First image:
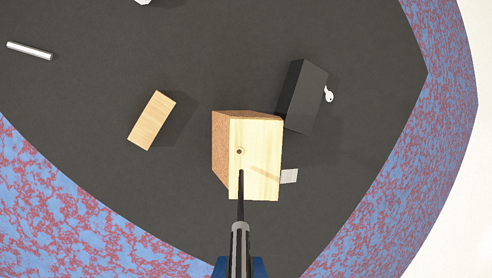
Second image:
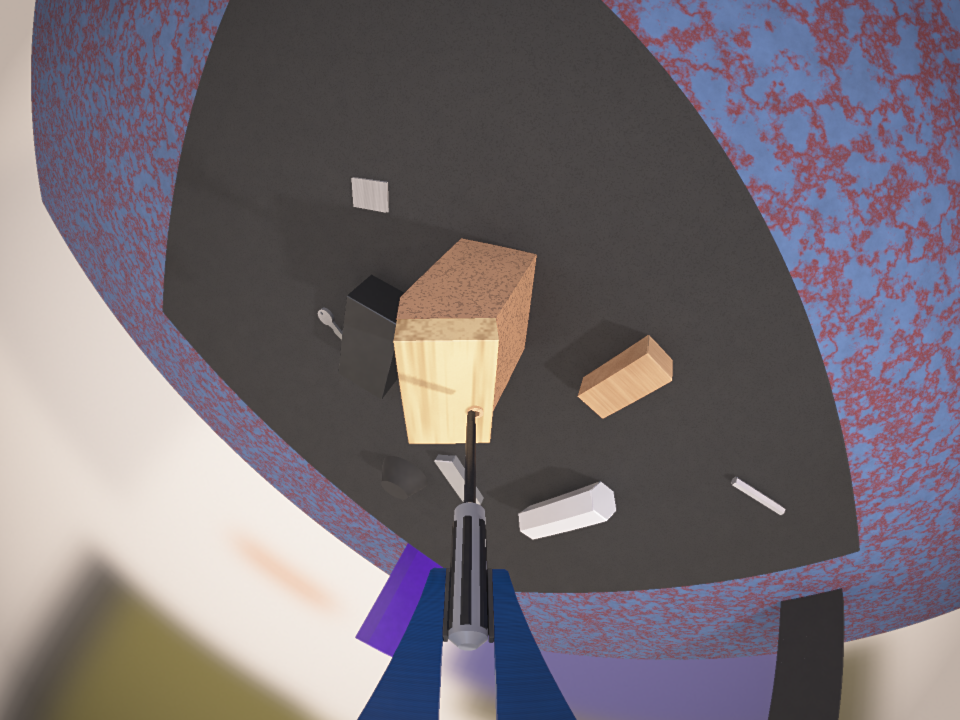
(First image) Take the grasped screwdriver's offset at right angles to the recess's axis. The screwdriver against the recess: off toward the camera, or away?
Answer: away
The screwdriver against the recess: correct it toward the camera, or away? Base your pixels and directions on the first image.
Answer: toward the camera
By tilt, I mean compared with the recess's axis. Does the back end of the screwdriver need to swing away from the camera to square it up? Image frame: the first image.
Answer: No
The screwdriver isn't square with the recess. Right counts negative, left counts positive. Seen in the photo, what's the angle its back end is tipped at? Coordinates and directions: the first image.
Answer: -6°
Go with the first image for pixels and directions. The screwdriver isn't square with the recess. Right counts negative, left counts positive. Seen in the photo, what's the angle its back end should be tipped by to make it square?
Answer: 6°
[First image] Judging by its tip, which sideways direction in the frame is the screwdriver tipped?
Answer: Left
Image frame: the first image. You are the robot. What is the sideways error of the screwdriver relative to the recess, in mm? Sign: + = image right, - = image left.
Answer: +5.9 mm
